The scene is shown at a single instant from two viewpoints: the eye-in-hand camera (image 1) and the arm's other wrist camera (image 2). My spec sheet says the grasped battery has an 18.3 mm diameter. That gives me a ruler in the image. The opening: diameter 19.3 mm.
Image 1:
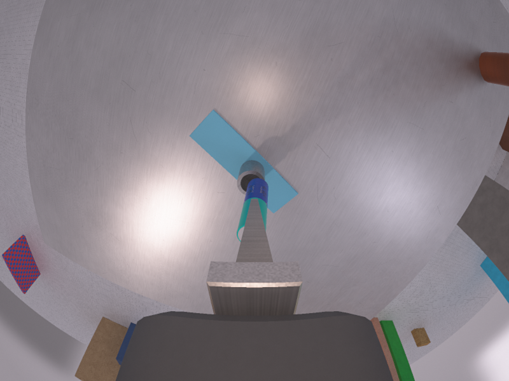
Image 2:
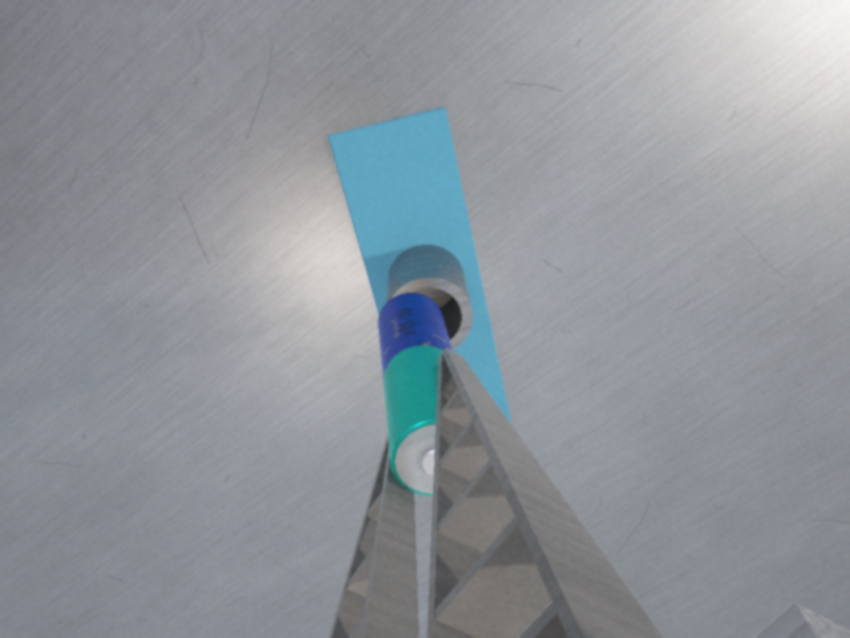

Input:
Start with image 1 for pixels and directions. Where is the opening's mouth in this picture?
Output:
x=250, y=183
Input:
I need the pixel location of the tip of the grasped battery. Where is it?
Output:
x=258, y=187
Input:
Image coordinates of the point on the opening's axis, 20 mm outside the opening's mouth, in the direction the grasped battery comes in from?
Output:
x=249, y=193
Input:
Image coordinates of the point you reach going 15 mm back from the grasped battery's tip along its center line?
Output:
x=256, y=195
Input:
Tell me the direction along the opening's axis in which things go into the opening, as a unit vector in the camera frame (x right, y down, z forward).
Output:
[0.03, -0.44, 0.90]
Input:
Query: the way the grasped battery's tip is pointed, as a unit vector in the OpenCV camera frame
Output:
[0.08, -0.48, 0.88]
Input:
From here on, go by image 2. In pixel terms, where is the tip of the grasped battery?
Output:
x=410, y=321
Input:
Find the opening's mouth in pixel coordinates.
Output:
x=429, y=318
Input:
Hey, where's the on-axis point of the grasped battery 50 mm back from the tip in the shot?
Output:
x=429, y=418
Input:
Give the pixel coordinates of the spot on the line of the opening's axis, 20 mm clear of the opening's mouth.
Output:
x=432, y=349
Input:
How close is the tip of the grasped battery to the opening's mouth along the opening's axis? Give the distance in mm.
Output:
8.8 mm
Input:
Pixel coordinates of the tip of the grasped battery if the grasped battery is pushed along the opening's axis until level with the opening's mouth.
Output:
x=409, y=309
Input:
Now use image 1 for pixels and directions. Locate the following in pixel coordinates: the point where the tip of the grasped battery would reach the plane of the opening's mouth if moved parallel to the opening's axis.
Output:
x=258, y=183
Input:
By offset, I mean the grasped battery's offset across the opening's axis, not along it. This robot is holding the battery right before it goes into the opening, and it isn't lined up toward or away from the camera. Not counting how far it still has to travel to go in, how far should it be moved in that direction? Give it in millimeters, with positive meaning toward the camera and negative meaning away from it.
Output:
-0.9 mm
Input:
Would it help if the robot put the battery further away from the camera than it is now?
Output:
Yes
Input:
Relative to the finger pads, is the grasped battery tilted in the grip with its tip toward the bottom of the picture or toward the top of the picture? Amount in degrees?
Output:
Up, 4 degrees
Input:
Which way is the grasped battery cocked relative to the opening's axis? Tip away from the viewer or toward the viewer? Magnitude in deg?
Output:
Toward, 3 degrees
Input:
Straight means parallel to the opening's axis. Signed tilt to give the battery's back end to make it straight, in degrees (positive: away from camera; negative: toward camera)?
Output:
-3°
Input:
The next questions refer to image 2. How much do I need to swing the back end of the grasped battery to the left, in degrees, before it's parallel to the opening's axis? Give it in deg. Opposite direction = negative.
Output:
4
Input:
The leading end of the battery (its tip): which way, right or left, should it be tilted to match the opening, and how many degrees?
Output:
Right, 4°
